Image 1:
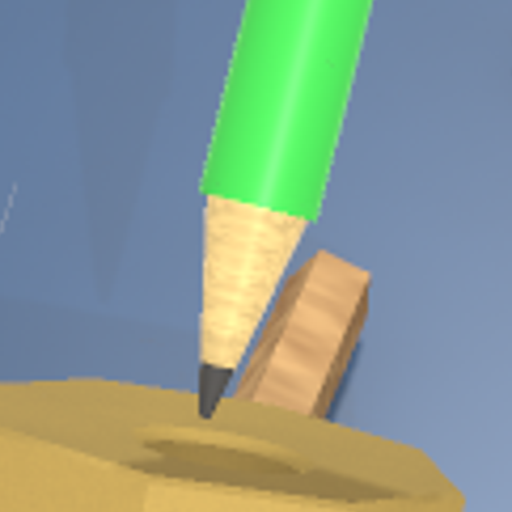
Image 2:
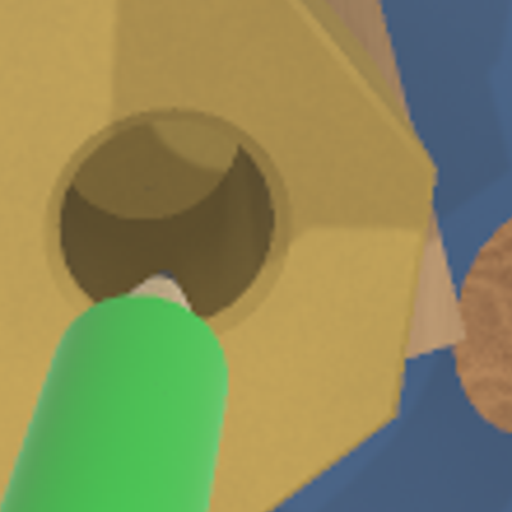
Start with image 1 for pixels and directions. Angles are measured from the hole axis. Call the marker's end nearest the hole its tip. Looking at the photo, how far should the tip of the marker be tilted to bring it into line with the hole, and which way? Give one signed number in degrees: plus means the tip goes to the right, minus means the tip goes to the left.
4°
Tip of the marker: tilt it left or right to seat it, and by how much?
Right by 4°
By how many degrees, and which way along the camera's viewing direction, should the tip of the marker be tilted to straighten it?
7° away from the camera
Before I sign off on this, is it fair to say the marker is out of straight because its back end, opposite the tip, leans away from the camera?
Yes
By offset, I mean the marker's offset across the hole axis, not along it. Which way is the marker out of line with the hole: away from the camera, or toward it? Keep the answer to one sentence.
It is out of line away from the camera.
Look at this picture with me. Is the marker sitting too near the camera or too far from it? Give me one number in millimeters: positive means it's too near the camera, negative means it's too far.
-1.8 mm
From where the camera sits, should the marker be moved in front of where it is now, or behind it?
in front
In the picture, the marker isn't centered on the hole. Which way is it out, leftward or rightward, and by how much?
Leftward, 2.6 mm
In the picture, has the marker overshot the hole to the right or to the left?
It has overshot to the left.
